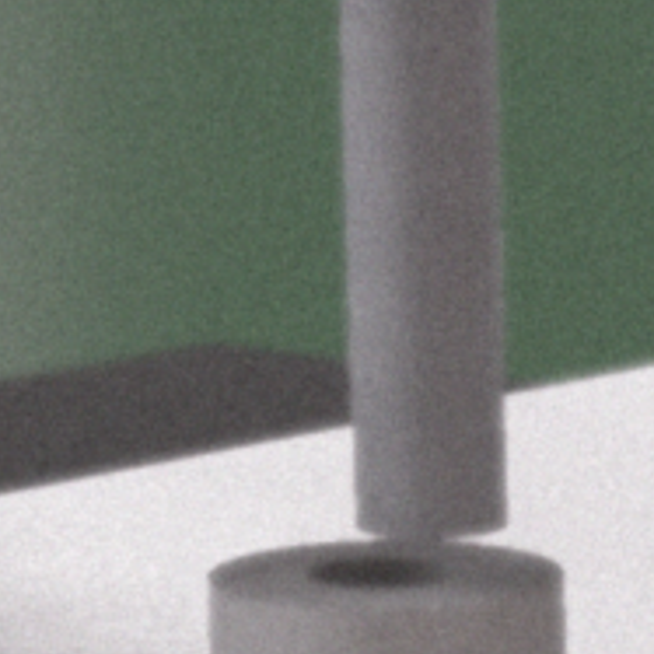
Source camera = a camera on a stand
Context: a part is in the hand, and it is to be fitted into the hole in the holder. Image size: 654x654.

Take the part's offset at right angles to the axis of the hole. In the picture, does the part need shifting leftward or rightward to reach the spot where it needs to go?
It needs shifting leftward.
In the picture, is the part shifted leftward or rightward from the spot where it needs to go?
It's shifted rightward.
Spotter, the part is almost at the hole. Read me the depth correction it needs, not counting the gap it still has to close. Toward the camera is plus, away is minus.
-1.9 mm
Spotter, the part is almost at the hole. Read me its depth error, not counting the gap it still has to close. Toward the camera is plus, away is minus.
+1.9 mm
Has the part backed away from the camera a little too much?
No
